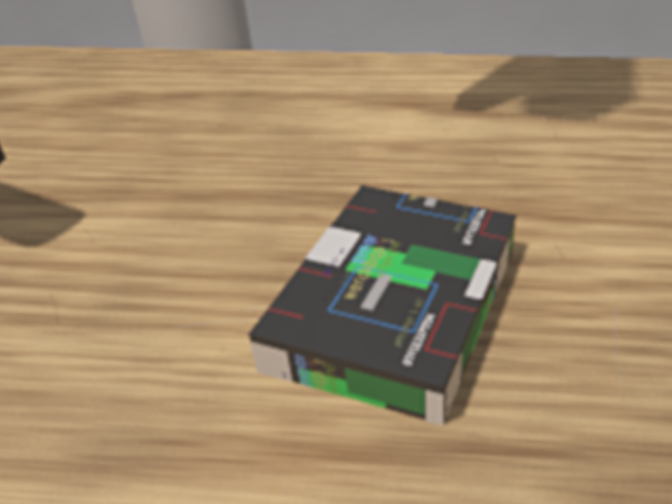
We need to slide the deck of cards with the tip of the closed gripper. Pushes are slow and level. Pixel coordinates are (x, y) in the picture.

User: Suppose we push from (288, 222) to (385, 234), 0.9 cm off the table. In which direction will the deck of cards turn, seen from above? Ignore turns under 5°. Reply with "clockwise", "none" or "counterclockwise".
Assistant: clockwise

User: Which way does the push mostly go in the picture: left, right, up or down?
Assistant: right
